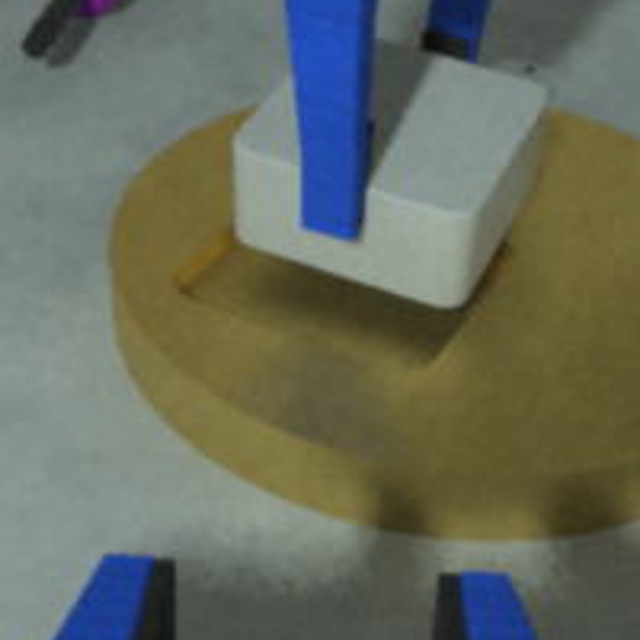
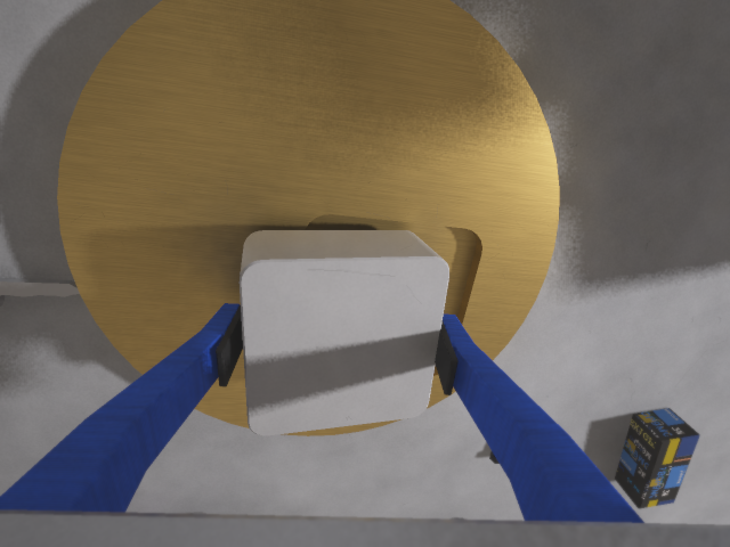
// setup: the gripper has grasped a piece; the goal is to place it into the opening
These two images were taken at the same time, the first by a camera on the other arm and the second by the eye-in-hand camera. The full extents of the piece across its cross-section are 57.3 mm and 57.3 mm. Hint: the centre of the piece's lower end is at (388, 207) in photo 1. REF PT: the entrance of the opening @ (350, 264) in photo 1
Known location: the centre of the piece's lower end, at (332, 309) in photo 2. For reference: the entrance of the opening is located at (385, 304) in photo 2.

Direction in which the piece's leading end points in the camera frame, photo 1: [-0.07, 0.67, 0.74]
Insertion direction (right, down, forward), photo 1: [-0.09, 0.75, 0.66]
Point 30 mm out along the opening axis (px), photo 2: (402, 352)
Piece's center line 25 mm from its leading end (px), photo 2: (346, 349)
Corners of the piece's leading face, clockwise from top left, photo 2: (242, 229), (420, 229), (402, 370), (250, 384)
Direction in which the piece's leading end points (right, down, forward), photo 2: [-0.23, -0.39, 0.89]
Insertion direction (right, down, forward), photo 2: [-0.12, -0.41, 0.90]
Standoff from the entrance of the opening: 5.5 mm
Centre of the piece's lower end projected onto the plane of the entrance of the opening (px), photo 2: (332, 301)
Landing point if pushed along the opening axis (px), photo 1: (386, 227)

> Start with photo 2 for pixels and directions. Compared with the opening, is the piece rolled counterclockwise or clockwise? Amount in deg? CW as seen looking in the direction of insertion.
Counterclockwise, 4°

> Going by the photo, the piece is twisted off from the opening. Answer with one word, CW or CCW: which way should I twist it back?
CW

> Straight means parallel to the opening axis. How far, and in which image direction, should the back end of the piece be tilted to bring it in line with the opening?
6° to the left

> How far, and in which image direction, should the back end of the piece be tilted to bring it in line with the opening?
6° to the left

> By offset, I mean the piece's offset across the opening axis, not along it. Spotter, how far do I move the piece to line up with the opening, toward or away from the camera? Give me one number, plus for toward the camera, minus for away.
-6.2 mm

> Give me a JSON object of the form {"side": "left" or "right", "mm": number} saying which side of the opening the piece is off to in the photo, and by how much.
{"side": "left", "mm": 18.5}

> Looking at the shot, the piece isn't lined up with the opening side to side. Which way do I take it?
Right
